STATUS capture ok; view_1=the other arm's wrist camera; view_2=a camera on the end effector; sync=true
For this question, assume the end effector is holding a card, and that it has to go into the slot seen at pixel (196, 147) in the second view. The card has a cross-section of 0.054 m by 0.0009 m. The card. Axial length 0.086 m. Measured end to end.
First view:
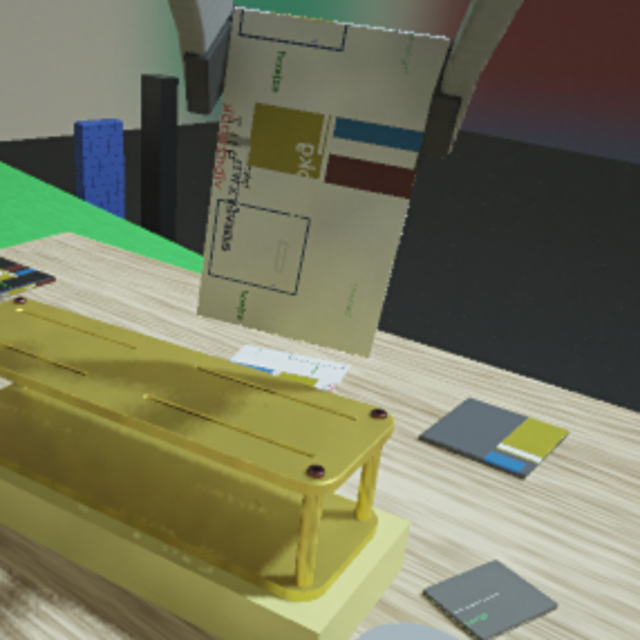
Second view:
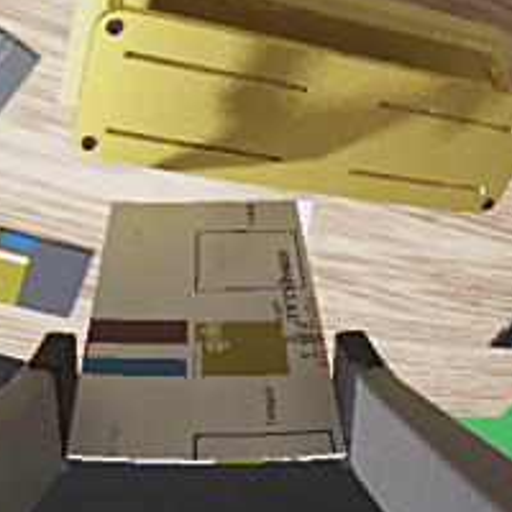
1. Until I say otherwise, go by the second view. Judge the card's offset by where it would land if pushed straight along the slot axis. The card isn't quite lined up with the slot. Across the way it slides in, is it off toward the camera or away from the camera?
away
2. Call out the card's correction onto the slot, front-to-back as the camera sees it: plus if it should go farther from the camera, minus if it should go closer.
-10.9 mm
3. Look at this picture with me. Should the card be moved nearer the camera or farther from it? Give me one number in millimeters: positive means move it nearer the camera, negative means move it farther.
+10.9 mm
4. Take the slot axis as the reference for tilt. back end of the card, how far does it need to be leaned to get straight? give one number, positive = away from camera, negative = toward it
+2°
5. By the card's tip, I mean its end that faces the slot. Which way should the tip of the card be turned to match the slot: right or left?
Left
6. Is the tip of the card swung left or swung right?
It's swung right.
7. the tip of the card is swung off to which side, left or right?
right
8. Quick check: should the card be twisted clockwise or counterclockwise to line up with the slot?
clockwise
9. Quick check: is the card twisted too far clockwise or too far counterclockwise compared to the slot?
counterclockwise
